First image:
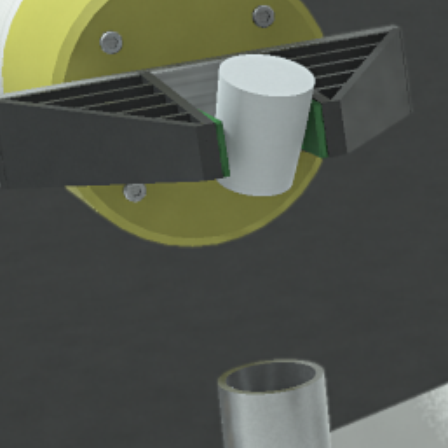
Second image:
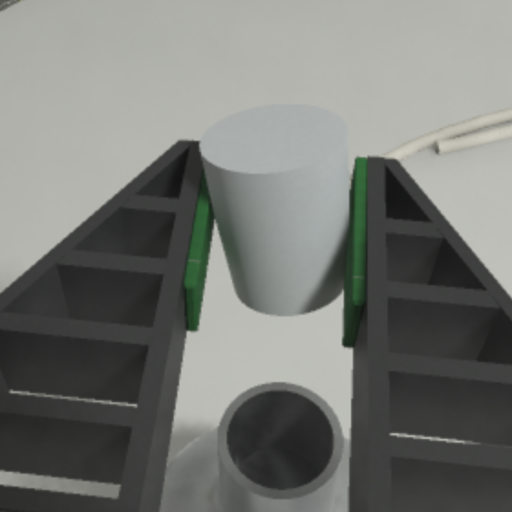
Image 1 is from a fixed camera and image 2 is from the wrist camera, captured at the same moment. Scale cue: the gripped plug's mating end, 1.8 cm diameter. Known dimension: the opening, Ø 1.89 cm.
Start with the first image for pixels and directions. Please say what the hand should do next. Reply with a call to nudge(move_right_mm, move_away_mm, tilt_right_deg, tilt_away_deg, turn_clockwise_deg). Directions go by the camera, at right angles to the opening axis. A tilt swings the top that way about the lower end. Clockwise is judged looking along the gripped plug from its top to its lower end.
nudge(-0.5, 2.0, -12, 13, 0)
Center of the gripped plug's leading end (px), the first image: (253, 177)
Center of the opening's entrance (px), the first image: (270, 376)
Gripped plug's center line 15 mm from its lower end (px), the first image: (262, 111)
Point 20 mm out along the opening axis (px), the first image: (261, 284)
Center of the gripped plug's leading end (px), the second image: (290, 280)
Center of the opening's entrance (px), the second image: (280, 437)
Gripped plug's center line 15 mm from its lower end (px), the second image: (279, 189)
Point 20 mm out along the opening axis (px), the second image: (283, 378)
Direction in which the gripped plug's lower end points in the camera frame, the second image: [0.13, 0.86, 0.49]
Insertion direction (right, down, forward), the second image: [0.02, 0.69, 0.73]
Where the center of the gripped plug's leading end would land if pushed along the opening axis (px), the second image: (281, 427)
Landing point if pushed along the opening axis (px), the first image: (273, 379)
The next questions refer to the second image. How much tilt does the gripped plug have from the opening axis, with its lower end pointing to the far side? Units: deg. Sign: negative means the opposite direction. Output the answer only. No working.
-16.1
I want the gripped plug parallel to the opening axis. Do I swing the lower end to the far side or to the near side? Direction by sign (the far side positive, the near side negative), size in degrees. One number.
16.1
